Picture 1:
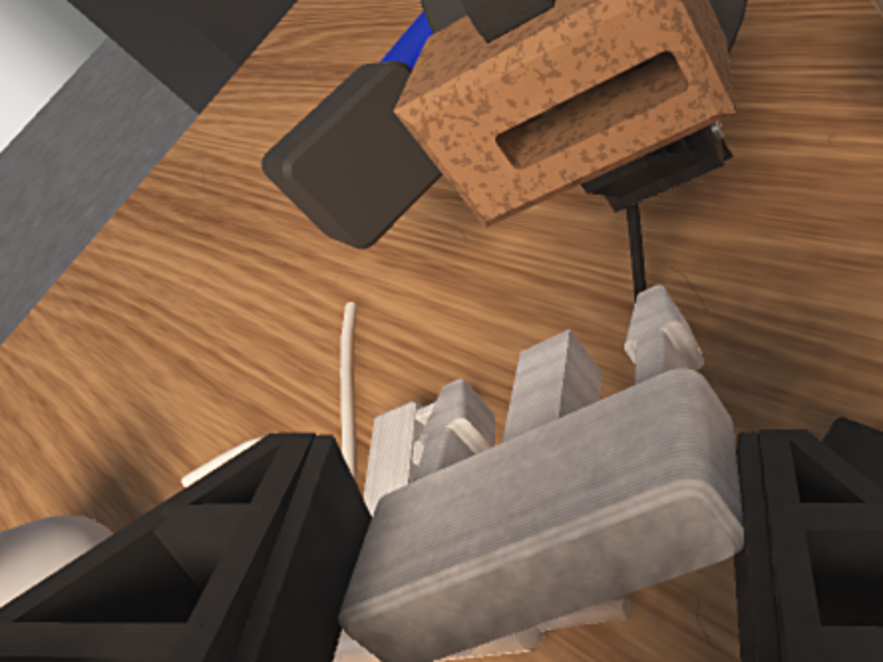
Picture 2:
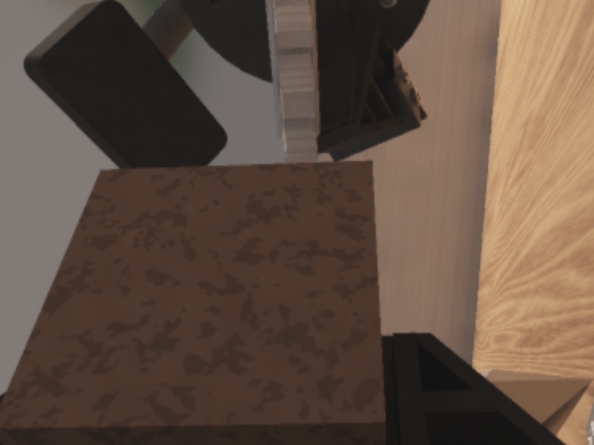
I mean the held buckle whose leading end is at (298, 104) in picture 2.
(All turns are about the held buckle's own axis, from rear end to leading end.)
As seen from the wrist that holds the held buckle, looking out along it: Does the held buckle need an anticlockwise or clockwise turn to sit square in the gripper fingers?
clockwise

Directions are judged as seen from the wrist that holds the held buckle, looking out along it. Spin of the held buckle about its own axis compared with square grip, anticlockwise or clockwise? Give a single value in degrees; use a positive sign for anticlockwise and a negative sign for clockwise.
28
